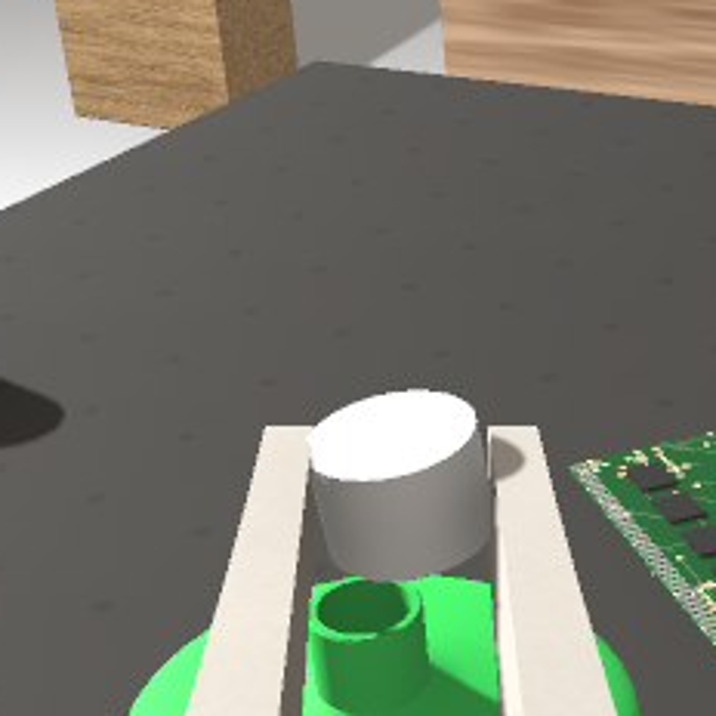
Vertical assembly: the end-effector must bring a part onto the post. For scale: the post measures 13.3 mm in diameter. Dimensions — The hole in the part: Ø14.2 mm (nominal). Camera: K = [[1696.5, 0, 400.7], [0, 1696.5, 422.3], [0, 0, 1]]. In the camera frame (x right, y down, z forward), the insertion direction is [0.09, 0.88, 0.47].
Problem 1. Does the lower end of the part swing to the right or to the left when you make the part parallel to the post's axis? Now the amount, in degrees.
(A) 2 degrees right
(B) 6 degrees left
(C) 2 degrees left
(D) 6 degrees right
B
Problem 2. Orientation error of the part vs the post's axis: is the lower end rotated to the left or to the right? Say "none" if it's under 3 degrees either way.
Right
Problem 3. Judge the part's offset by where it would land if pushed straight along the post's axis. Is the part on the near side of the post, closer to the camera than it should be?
Yes
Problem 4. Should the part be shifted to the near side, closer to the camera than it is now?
No
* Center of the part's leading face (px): (412, 534)
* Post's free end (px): (364, 606)
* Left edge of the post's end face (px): (305, 612)
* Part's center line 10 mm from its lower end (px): (394, 455)
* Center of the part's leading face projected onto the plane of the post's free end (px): (419, 608)
